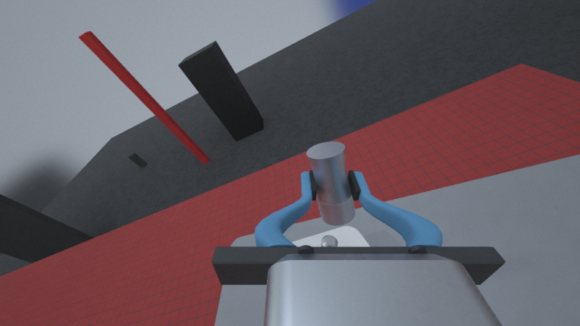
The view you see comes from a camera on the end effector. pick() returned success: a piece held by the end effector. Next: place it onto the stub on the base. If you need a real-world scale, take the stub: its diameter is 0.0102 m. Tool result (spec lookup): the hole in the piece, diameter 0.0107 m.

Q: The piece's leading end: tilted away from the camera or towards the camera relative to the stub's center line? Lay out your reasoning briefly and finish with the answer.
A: Leading end at (337, 213)
30 mm back along its center line: (328, 166)
If it were straight, that would be at (345, 169)
The difference has a component of 1.9 px away from the camera
At about 1.19 px/mm, that's 1.9 / 1.19 = 1.6 mm
Its back end leans asin(1.6 / 30) = 3° that way, so its leading end points towards the camera
Answer: towards
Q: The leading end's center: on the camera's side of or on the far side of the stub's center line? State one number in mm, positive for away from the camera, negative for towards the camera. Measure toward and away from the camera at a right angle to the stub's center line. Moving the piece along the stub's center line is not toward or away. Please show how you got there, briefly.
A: Leading end at (337, 213), stub at (329, 240)
Gap along the axis ≈ 25.0 mm
Pushed straight on, it lands at (332, 242)
Its miss has a component of 1.0 px towards the camera
Scale that way ≈ 1.36 px/mm
Offset = 1.0 / 1.36 = 0.7 mm
Answer: -0.7
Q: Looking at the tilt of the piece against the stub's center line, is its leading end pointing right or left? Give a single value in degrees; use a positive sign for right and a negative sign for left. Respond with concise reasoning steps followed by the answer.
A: Leading end at (337, 213)
30 mm back along its center line: (328, 166)
If it were straight, that would be at (345, 169)
The difference has a component of 17.4 px left
At about 2.13 px/mm, that's 17.4 / 2.13 = 8.2 mm
Its back end leans asin(8.2 / 30) = 16° that way, so its leading end points right
Answer: +16
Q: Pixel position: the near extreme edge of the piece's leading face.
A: (335, 226)
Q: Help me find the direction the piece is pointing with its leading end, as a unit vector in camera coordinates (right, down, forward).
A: [0.24, 0.87, 0.43]
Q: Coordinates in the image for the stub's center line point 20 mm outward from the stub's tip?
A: (333, 218)
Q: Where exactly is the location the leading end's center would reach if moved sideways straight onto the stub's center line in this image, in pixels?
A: (334, 212)
